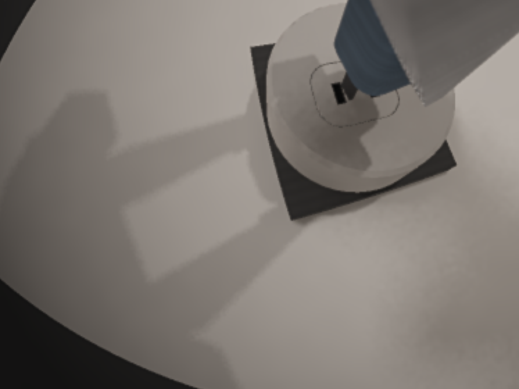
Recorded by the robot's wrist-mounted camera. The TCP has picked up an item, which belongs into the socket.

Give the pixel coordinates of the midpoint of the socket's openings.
[355, 89]
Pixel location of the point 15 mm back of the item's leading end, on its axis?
[374, 64]
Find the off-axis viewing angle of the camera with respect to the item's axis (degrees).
31.4
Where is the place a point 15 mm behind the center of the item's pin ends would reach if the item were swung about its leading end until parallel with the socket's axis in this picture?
[374, 64]
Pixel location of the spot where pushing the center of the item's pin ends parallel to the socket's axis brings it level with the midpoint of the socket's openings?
[359, 92]
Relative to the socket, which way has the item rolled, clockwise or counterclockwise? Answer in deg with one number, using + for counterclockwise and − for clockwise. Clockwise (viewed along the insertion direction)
10.0
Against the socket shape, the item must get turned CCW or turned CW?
CW
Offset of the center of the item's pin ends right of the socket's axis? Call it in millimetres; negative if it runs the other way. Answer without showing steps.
1.6
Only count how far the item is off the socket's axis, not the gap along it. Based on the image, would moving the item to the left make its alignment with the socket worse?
No
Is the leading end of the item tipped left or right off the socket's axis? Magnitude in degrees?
0.0 degrees
